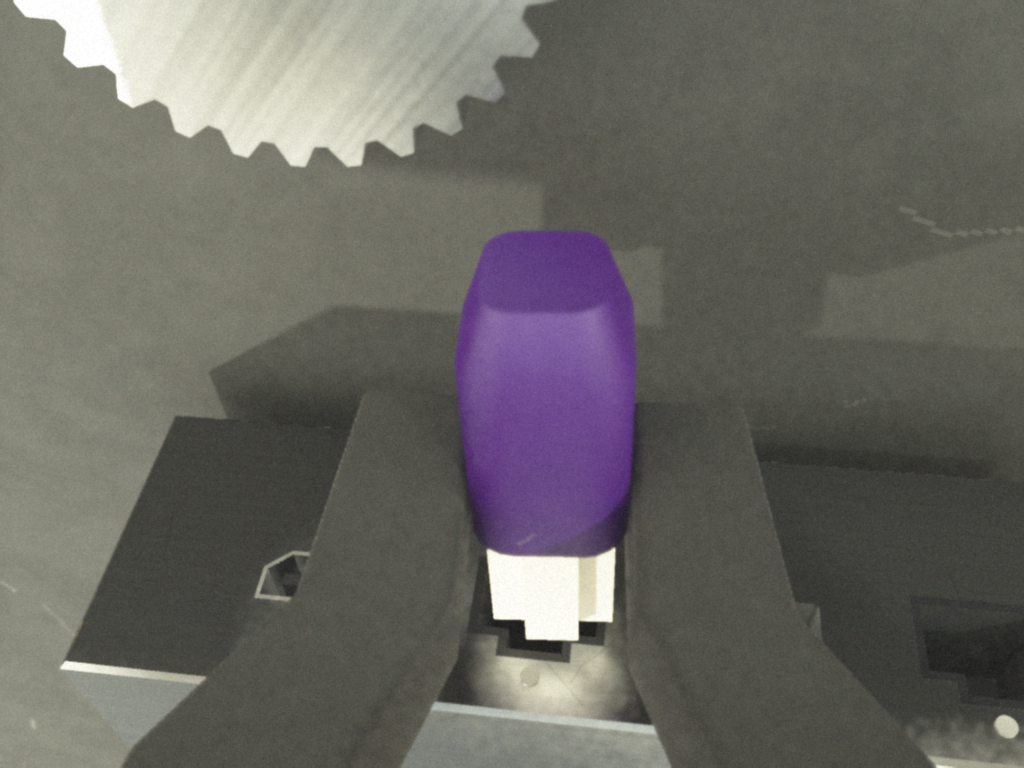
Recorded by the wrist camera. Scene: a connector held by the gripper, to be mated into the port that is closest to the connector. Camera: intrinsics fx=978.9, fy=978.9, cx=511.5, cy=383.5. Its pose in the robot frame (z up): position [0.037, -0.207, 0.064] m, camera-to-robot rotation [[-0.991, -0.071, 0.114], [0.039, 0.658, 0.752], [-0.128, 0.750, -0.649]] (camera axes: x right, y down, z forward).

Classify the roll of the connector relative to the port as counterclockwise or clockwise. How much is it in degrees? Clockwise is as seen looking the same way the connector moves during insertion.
4 deg counterclockwise

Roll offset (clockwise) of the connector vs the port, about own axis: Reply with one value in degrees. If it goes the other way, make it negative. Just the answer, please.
-4

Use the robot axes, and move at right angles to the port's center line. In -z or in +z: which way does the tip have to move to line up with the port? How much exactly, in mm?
1.2 mm -z

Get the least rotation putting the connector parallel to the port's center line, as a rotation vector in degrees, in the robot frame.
[-6, 0, -1]

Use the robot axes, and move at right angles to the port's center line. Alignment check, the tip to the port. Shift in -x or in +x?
+x

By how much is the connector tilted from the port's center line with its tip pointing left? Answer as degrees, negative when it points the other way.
0

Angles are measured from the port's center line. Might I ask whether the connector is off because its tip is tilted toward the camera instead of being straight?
Yes

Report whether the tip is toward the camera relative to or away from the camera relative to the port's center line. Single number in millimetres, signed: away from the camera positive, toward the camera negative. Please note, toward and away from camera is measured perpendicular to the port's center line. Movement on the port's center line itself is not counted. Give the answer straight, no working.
-1.4

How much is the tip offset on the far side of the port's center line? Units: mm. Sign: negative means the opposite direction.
-1.4

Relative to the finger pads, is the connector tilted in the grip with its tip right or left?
right

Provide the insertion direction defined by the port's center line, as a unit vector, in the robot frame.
[0.00, 1.00, 0.00]

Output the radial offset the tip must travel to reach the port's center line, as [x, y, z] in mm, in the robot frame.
[1.6, 0.0, -1.2]

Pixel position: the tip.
(553, 593)

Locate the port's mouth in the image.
(539, 599)

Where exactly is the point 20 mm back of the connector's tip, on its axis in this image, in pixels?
(549, 458)

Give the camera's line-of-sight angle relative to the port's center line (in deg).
29

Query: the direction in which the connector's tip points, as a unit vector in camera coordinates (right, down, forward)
[0.05, 0.73, 0.68]

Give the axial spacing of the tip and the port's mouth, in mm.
3.8

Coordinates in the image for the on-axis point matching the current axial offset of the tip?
(539, 581)

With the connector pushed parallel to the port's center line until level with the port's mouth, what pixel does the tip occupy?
(554, 611)
